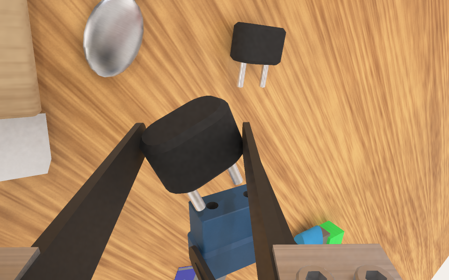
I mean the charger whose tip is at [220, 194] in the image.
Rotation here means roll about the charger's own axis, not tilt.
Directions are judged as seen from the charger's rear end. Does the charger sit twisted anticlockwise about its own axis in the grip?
Yes

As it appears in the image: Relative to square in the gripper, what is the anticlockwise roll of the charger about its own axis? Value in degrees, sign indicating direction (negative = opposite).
29.5
